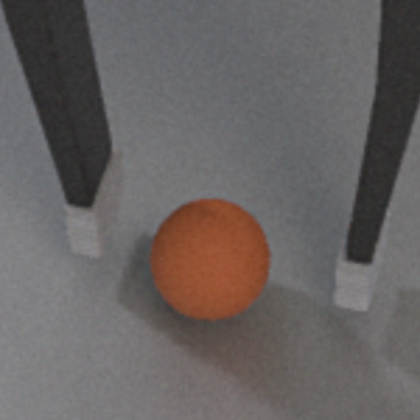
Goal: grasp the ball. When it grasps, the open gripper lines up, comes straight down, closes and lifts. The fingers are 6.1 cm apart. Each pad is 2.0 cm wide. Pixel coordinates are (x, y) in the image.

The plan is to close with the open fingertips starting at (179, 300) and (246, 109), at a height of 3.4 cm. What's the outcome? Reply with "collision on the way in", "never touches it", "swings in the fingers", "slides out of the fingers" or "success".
never touches it
